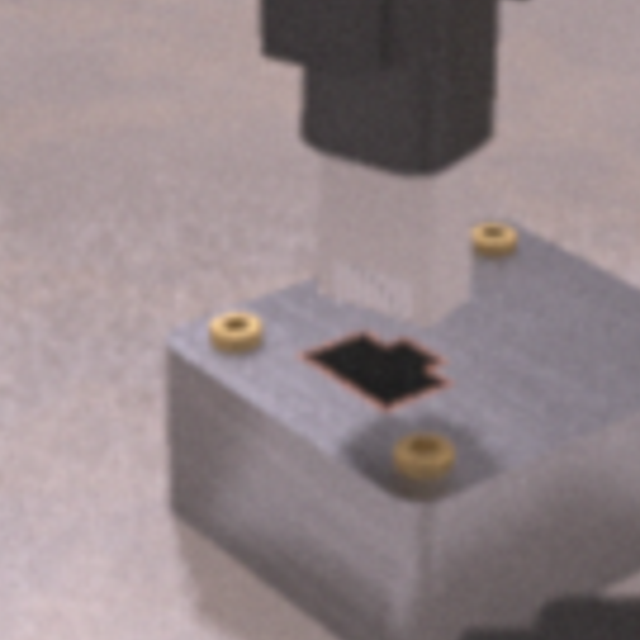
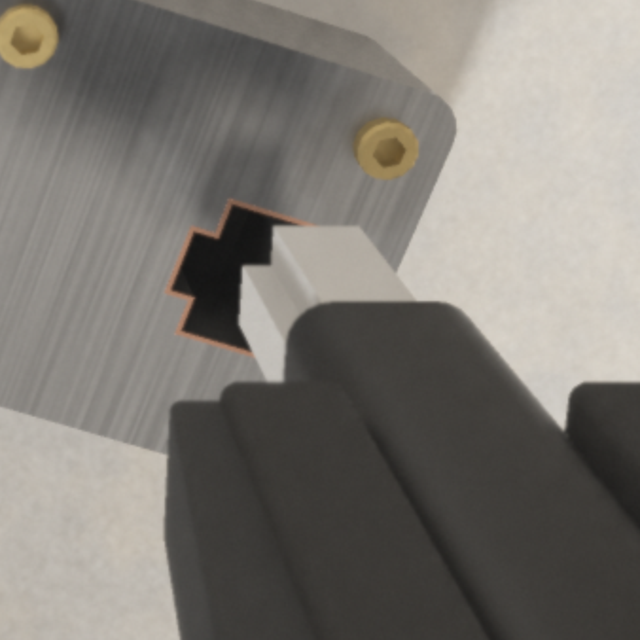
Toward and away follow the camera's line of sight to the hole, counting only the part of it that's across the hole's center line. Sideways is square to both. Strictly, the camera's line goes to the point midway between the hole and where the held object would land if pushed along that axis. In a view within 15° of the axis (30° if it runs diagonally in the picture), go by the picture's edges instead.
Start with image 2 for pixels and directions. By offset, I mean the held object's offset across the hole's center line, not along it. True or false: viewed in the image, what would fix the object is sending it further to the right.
False

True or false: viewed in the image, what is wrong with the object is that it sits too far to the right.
True

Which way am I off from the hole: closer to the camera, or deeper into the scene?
Closer to the camera.

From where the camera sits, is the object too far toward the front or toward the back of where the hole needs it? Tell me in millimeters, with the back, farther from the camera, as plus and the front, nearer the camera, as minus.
-1.6 mm

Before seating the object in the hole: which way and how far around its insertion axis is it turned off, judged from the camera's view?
counterclockwise 18°

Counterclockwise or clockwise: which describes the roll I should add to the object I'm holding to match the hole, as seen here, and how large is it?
Clockwise, 18°.
